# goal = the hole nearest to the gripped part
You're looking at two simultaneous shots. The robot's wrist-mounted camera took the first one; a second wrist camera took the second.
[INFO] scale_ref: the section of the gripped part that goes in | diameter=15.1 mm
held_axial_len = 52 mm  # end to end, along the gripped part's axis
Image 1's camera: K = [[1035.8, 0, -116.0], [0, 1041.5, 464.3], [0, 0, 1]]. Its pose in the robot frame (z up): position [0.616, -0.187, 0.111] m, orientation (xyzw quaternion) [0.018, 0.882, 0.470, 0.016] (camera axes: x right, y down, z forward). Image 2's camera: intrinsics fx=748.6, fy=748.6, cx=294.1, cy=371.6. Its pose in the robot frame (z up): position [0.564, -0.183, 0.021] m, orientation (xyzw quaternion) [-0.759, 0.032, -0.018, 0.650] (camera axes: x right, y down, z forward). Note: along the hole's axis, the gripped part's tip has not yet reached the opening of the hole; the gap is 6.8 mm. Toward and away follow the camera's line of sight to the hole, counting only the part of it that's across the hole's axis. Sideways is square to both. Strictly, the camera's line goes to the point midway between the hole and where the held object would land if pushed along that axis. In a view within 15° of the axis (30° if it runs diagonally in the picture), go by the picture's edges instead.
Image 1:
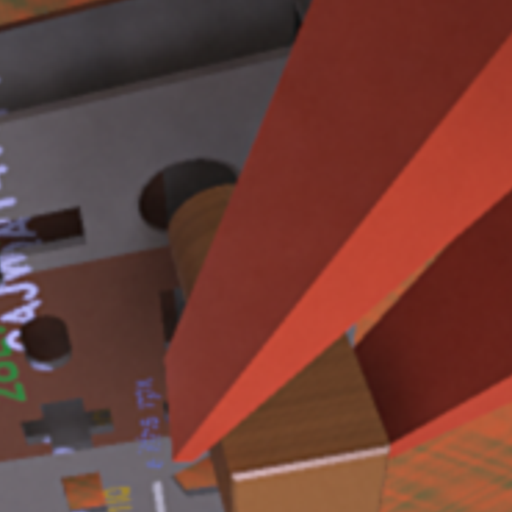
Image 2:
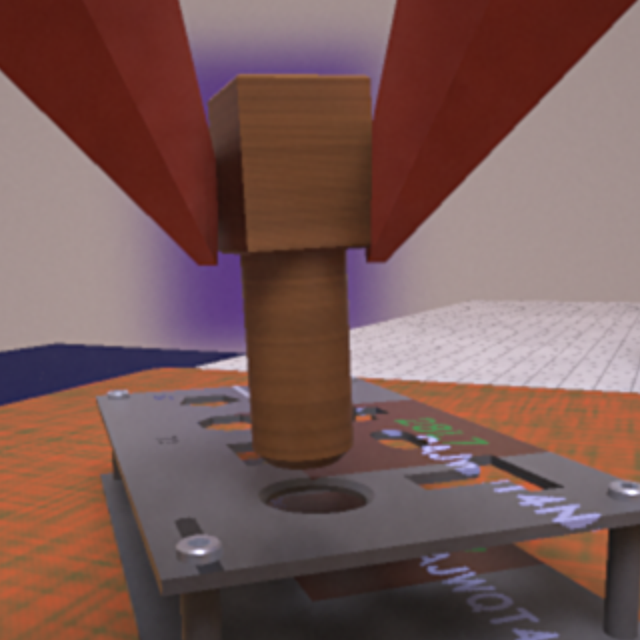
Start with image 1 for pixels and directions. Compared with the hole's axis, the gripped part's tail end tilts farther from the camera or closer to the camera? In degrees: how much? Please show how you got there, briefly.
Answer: Tip at [215, 216]
50 mm back along its center line: [303, 489]
If it were straight, that would be at [282, 497]
The difference has a component of 3.5 px closer to the camera
At about 4.09 px/mm, that's 3.5 / 4.09 = 0.9 mm
Its tail end leans asin(0.9 / 50) = 1° that way, so its tip points farther from the camera
Final answer: 1° closer
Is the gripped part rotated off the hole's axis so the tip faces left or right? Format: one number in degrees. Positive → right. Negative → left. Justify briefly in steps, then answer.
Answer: Tip at [215, 216]
50 mm back along its center line: [303, 489]
If it were straight, that would be at [282, 497]
The difference has a component of 21.7 px right
At about 8.63 px/mm, that's 21.7 / 8.63 = 2.5 mm
Its tail end leans asin(2.5 / 50) = 3° that way, so its tip points left
Final answer: -3
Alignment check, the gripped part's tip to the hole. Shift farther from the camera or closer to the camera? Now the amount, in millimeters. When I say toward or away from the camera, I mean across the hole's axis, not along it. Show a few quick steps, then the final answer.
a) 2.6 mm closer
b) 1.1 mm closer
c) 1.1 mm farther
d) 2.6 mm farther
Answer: Image 1: tip at [215, 216], hole at [189, 203]
Image 2: tip at [303, 457], hole at [316, 494]
Let g be the gap along the axis, d the offset away from image 1's camera, and s the offset to the right in image 1
s ≈ 3.3 mm
In image 1 it looks 2.9 mm out along the axis: 0.7 g + 0.72 d - 0.01 s = 2.9
In image 2 it looks 5.3 mm out along the axis: 0.95 g + 0.28 d - 0.14 s = 5.3
Solving: g = 6.8 mm, d = -2.6 mm
Final answer: d
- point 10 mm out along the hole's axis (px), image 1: [199, 248]
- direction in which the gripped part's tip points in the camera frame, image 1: [-0.03, -0.81, 0.59]
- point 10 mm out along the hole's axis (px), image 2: [315, 431]
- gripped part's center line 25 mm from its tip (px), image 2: [294, 289]
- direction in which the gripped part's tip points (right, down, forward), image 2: [0.05, 0.98, 0.19]
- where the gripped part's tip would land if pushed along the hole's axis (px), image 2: [304, 502]
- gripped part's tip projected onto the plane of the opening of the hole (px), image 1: [208, 185]
